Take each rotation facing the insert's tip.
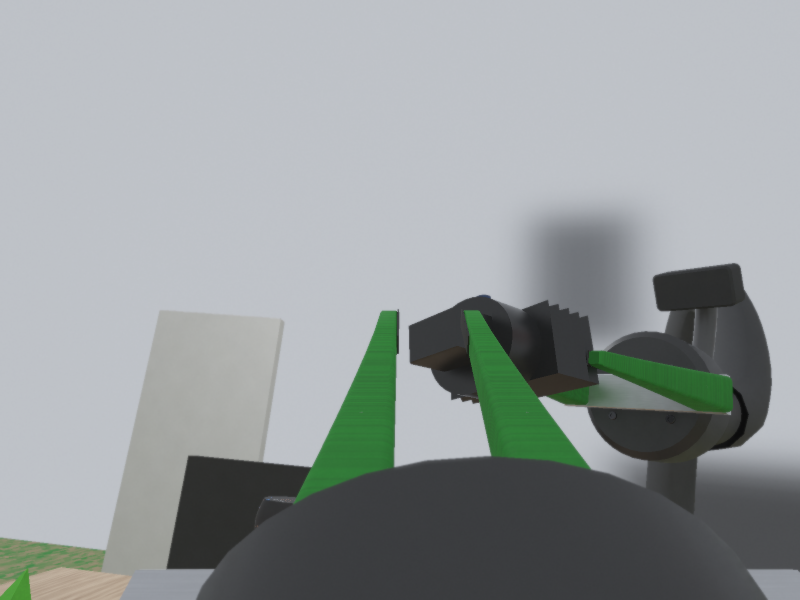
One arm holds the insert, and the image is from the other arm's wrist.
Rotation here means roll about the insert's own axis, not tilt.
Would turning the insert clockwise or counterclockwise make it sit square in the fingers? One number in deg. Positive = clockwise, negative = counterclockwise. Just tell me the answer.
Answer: 12
